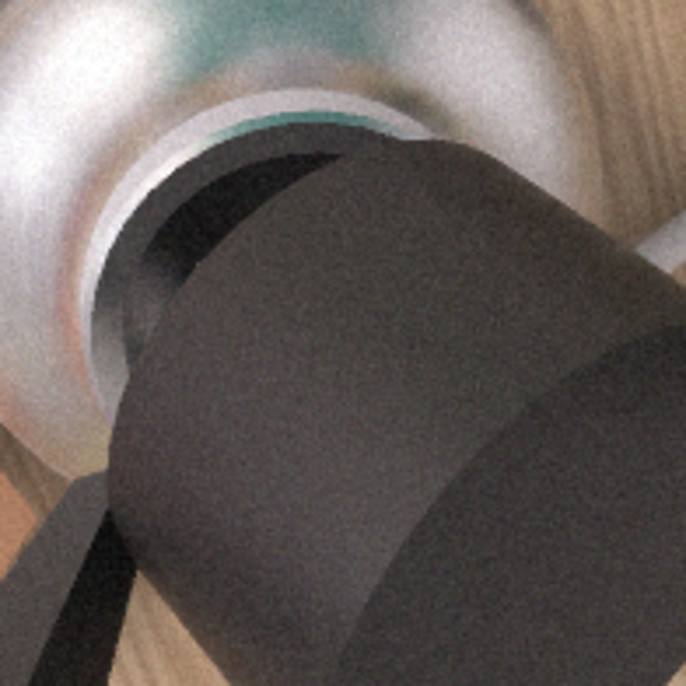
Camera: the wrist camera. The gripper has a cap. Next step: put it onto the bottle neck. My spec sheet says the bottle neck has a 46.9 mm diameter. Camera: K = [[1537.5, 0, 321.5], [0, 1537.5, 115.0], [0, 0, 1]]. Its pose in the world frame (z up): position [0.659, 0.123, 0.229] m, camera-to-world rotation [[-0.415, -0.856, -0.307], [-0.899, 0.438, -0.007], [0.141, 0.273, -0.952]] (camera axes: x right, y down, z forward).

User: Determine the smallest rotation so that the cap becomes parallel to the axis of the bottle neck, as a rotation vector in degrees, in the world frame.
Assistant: [-20, 24, 0]
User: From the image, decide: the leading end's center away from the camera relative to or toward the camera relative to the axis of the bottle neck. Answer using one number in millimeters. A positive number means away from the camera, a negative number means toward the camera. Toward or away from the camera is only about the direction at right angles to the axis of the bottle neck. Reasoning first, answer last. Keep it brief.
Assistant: Leading end at [342, 379], bottle neck at [306, 327]
Gap along the axis ≈ 16.2 mm
Pushed straight on, it lands at [319, 311]
Its miss has a component of 10.7 px toward the camera
Scale that way ≈ 8.71 px/mm
Offset = 10.7 / 8.71 = 1.2 mm
=> -1.2
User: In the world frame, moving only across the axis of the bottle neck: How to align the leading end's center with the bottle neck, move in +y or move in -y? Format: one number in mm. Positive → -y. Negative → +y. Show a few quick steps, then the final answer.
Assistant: Move right ≈ -1.8 mm, along [-0.13, -0.99, 0.00]
Move away from the camera ≈ 1.2 mm, along [-0.99, 0.13, 0.00]
y: -1.8 × -0.99 + 1.2 × 0.13 = 1.9 mm
=> -1.9
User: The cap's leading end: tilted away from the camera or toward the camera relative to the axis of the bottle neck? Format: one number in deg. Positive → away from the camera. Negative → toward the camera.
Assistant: -22
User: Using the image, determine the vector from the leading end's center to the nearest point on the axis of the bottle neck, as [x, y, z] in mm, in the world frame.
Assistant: [-1.0, 1.9, 0.0]
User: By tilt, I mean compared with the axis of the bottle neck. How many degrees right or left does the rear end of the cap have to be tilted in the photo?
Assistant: 22° left.
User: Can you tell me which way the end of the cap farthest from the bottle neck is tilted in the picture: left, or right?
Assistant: Right
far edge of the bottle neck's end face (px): [367, 504]
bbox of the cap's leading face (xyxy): [105, 137, 542, 601]
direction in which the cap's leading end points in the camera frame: [-0.58, -0.43, 0.69]
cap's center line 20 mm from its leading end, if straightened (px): [380, 485]
